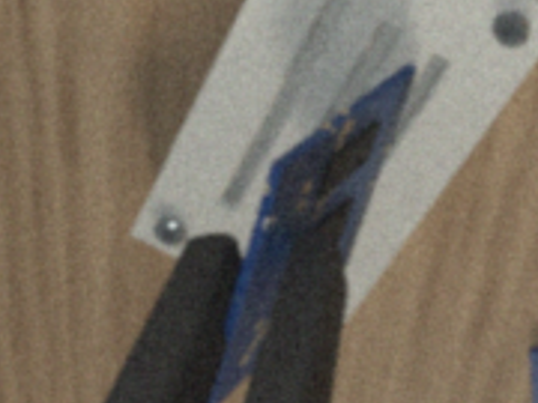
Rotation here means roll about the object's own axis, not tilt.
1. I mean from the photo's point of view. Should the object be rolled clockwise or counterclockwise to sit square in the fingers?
Counterclockwise
